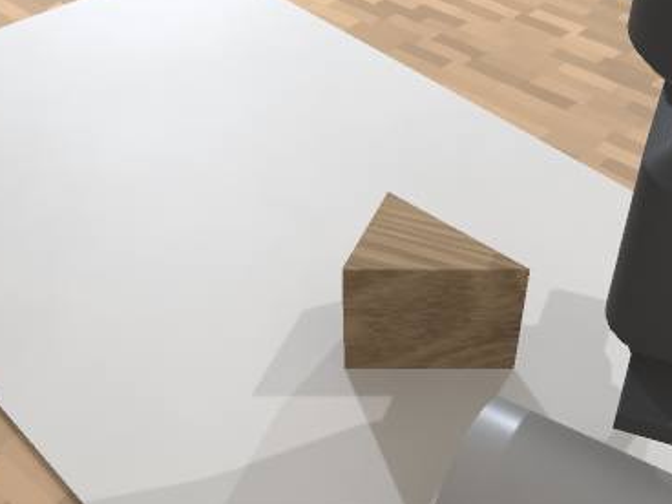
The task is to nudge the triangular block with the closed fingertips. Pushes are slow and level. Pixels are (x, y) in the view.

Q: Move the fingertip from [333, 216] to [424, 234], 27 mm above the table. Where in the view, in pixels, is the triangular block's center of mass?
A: [416, 293]

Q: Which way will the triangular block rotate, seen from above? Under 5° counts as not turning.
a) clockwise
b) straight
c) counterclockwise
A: a
